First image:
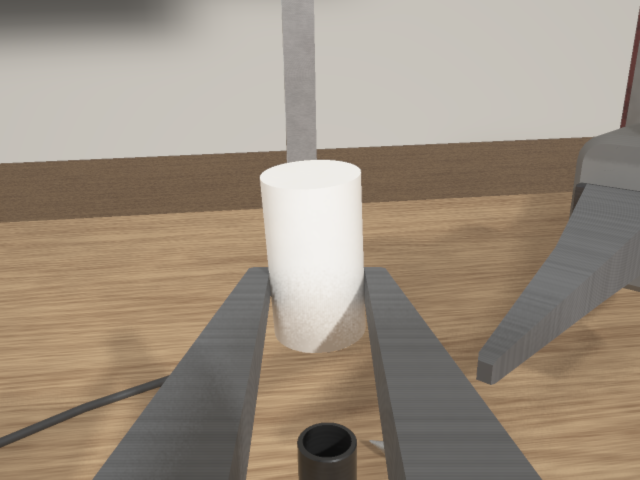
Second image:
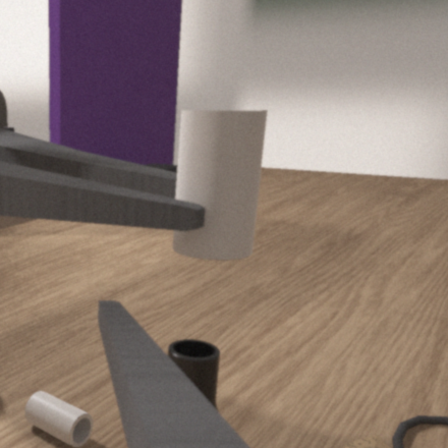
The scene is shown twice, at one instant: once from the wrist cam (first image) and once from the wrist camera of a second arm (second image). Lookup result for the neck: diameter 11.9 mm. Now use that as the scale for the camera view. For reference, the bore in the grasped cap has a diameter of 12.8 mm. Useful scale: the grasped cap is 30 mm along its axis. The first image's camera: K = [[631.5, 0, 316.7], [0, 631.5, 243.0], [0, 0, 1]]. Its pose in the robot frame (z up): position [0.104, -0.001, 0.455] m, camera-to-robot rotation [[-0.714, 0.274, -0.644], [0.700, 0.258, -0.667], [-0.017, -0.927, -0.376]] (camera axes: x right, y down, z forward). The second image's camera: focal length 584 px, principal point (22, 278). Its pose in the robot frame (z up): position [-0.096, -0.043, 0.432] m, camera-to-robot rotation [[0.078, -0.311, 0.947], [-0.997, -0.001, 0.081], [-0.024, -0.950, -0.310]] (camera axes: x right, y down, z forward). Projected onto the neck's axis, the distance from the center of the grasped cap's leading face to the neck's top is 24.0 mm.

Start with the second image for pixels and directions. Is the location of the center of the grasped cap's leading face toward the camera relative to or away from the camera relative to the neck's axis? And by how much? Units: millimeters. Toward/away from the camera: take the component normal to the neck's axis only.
toward, 0.1 mm
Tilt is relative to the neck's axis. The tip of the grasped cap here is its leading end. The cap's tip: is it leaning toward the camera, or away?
toward
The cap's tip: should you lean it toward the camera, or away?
away
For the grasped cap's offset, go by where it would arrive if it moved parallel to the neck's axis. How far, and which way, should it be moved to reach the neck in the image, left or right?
2.2 mm left
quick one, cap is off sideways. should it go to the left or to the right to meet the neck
to the left
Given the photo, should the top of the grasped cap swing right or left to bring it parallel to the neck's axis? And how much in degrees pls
0°
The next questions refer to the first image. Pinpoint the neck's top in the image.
(327, 440)
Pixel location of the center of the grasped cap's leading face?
(320, 329)
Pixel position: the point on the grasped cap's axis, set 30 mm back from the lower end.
(310, 174)
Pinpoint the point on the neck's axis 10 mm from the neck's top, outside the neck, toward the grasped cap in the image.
(326, 398)
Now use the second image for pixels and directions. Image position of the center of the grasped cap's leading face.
(211, 251)
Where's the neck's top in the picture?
(193, 348)
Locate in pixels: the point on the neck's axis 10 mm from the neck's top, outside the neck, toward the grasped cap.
(196, 309)
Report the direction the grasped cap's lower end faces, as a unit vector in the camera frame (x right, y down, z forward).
[0.00, 0.96, 0.28]
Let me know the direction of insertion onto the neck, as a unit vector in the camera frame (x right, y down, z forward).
[0.02, 0.95, 0.31]
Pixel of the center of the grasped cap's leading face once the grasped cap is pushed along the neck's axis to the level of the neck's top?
(203, 350)
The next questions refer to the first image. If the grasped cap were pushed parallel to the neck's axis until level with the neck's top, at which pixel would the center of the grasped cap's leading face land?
(321, 434)
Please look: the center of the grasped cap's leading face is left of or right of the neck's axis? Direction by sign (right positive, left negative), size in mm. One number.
-1.0
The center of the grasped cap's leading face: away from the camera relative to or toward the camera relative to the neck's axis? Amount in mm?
away, 2.0 mm
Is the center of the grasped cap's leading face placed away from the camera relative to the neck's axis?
yes
